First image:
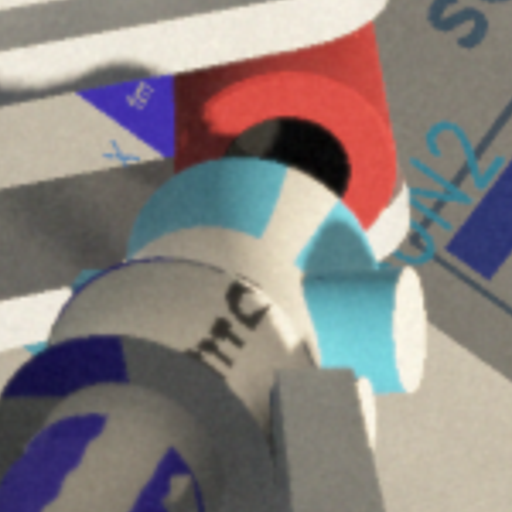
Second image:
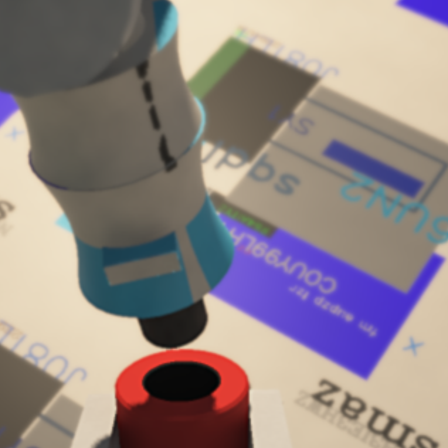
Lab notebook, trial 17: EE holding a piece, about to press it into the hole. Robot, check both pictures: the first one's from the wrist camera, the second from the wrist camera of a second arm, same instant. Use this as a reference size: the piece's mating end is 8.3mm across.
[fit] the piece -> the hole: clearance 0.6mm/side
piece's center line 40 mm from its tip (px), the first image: (115, 492)
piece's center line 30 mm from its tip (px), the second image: (107, 108)
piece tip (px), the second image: (175, 325)
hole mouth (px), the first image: (285, 173)
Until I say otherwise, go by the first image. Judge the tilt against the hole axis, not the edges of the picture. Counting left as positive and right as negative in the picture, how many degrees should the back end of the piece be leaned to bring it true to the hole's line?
-16°
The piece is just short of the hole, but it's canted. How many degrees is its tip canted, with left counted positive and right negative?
-16°
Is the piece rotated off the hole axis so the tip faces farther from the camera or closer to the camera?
farther
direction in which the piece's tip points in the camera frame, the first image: [0.28, -0.43, 0.86]
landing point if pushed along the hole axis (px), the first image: (284, 169)
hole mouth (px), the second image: (181, 380)
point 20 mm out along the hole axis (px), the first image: (299, 322)
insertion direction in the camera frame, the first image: [-0.02, -0.57, 0.82]
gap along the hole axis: 7.9 mm
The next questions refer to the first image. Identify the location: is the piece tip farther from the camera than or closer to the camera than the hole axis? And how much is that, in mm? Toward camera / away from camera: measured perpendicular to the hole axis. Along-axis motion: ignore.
closer, 0.4 mm
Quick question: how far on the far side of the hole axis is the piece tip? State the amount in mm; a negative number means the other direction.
-0.4
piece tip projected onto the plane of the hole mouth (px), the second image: (178, 380)
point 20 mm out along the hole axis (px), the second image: (174, 231)
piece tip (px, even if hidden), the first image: (289, 223)
